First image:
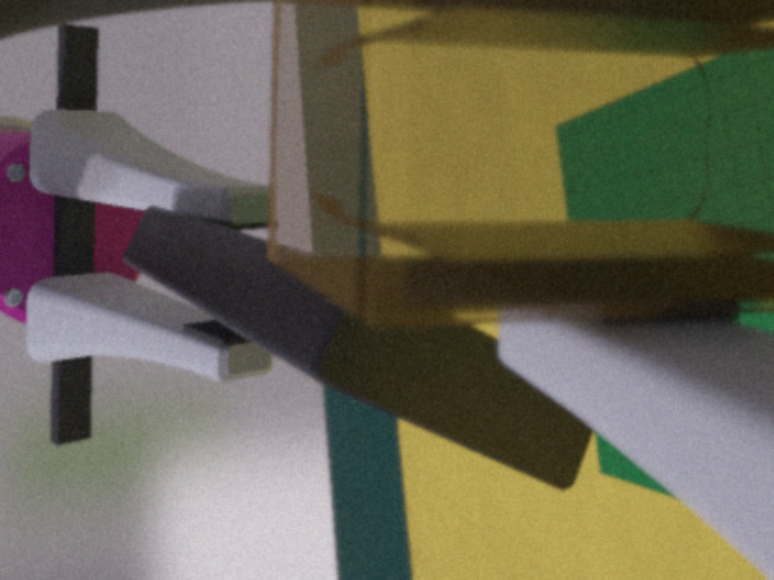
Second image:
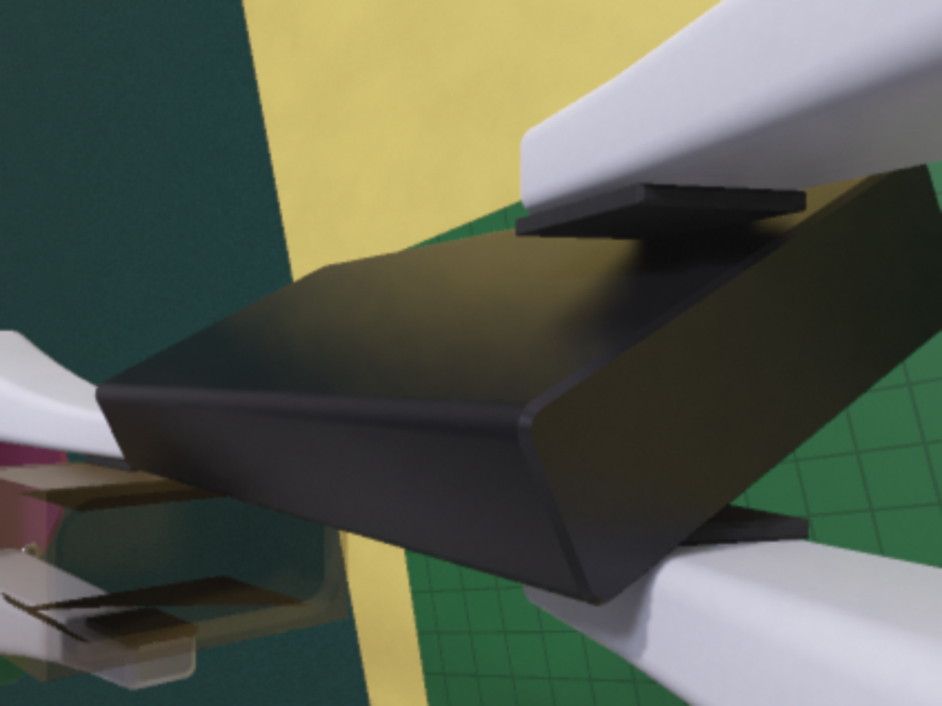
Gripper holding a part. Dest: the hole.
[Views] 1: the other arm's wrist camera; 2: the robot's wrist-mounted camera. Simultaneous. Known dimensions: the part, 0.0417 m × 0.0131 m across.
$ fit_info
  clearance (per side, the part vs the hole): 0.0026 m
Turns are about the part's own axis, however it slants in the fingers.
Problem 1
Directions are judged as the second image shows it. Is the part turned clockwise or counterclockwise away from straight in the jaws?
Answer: Counterclockwise
